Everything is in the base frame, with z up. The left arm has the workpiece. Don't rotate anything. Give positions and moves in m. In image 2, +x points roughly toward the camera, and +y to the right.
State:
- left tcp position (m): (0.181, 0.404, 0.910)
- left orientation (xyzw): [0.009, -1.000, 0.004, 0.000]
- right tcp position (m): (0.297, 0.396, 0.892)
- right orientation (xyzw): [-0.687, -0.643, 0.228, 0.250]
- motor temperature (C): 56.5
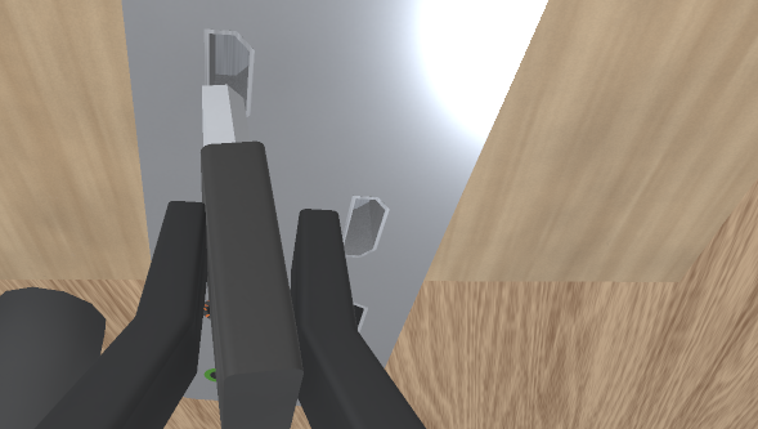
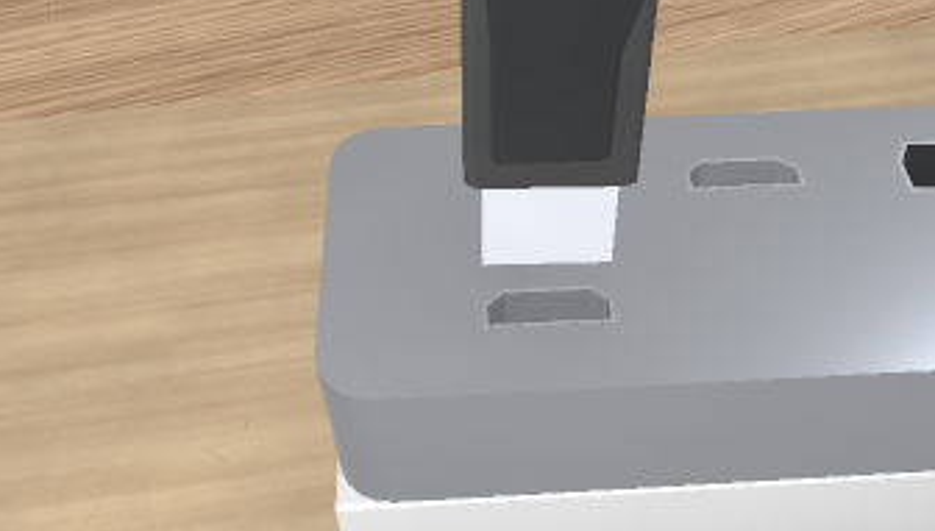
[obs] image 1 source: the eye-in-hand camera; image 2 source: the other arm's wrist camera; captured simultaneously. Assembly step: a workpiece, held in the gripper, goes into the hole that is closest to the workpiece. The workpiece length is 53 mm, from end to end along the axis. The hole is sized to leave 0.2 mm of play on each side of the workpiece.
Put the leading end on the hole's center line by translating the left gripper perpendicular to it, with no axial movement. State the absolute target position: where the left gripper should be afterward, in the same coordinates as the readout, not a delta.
(0.181, 0.405, 0.910)
